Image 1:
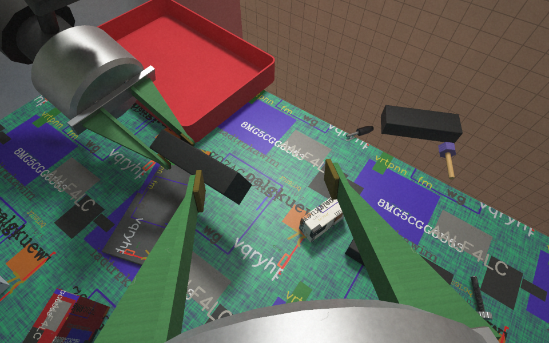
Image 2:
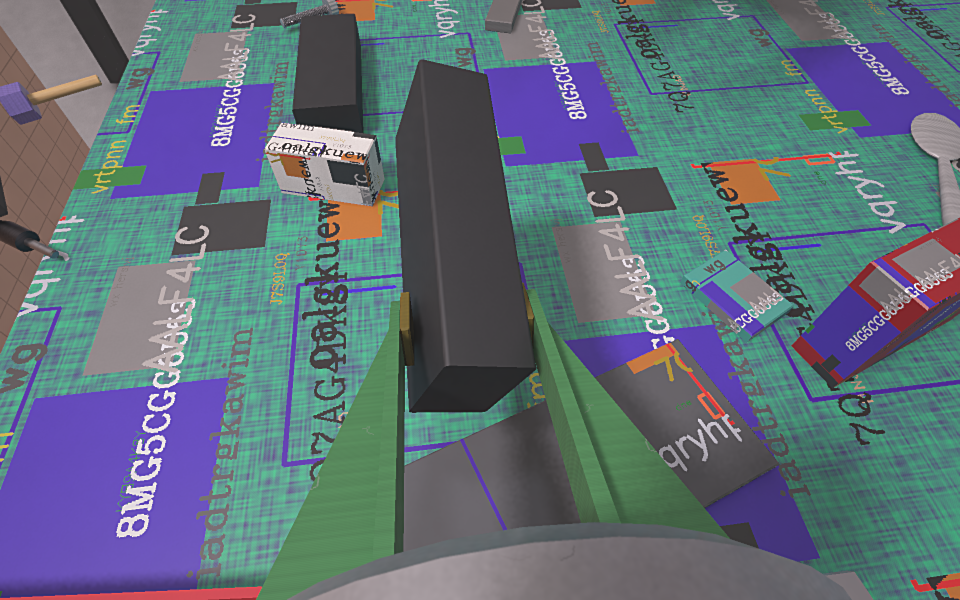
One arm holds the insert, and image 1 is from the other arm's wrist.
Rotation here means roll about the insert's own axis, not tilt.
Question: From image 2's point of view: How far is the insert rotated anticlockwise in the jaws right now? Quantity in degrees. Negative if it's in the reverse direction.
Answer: -18.8
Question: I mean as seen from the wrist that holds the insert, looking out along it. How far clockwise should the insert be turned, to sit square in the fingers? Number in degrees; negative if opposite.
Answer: -18.8
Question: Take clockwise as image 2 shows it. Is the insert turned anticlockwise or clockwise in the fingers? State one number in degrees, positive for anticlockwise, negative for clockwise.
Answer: -18.8
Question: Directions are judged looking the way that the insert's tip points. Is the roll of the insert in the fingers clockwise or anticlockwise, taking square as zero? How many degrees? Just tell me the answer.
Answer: clockwise, 18.8 degrees
